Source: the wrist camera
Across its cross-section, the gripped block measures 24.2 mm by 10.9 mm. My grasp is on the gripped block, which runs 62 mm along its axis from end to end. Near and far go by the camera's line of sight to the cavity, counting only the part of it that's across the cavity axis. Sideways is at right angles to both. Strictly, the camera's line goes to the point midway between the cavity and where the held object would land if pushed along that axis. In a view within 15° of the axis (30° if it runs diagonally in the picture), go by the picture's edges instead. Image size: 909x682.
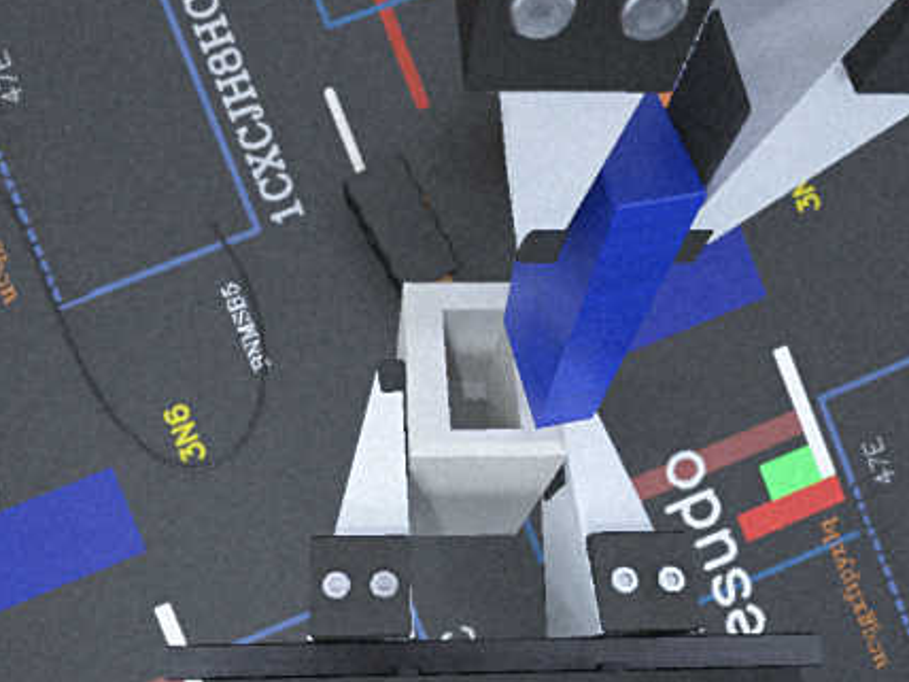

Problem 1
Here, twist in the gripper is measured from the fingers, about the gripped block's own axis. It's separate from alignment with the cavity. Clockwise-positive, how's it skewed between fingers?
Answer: -9°

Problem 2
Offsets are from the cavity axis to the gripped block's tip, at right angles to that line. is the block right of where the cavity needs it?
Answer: yes

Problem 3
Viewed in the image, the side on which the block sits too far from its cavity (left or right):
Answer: Right

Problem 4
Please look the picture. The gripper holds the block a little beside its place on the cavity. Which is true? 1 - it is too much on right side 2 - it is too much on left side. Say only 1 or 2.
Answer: 1

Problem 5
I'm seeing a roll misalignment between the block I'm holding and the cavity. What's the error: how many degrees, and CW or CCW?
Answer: 9° CCW

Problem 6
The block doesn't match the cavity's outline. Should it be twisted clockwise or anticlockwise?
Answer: clockwise

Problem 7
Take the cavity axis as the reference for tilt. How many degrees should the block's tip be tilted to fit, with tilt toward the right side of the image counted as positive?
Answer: -3°
